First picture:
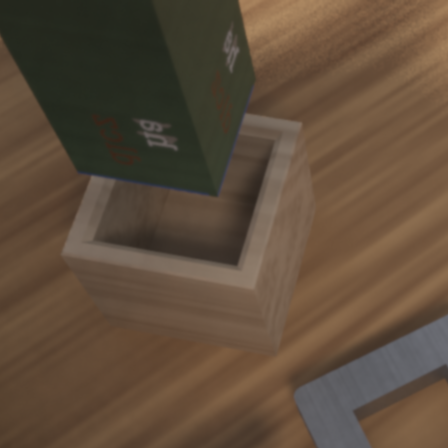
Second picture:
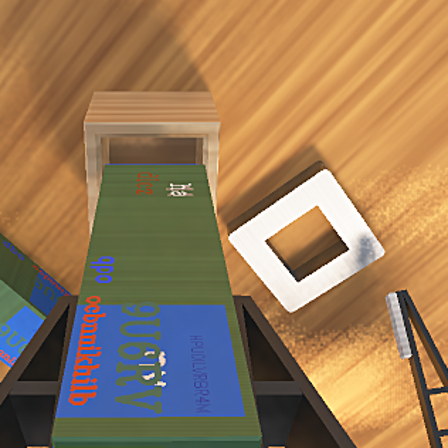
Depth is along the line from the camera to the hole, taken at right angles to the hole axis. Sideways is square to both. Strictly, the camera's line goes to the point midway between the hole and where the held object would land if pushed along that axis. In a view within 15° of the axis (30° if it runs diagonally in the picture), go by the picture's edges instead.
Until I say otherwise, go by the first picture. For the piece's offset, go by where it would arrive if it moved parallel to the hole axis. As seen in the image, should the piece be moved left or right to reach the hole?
Left
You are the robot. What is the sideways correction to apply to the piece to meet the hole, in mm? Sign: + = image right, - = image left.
-1 mm
